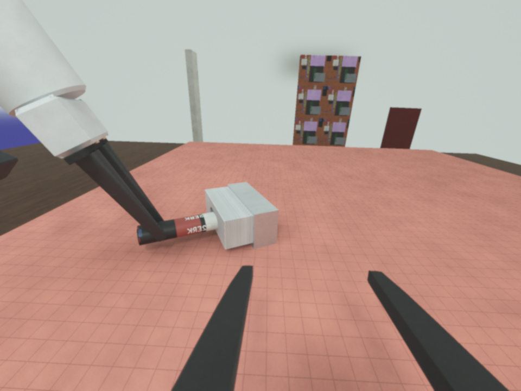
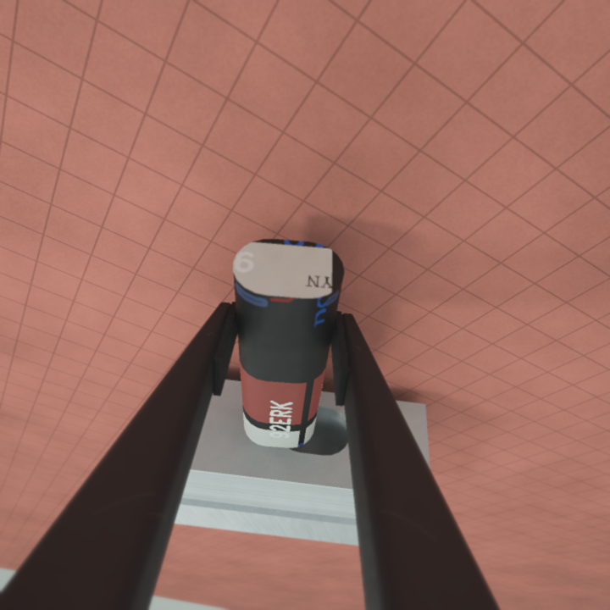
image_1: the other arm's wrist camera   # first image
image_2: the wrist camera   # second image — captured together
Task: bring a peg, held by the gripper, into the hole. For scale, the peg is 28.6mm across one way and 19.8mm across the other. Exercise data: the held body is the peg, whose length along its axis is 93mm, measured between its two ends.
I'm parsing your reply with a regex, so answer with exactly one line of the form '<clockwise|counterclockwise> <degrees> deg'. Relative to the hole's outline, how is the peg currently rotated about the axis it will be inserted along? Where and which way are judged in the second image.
counterclockwise 3 deg
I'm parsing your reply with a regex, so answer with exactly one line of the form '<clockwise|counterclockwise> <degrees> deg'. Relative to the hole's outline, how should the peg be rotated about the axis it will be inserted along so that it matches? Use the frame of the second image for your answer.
clockwise 3 deg
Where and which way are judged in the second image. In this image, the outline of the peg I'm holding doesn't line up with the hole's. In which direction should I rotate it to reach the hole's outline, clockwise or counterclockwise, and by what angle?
Clockwise, 3°.
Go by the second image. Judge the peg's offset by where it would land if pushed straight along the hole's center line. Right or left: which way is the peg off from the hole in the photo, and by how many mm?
Left, 14 mm
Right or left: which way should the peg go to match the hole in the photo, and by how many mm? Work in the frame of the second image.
Right, 14 mm
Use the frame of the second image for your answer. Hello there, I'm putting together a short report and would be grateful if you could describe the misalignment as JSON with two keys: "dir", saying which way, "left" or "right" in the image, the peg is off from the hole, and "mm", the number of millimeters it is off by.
{"dir": "left", "mm": 14}
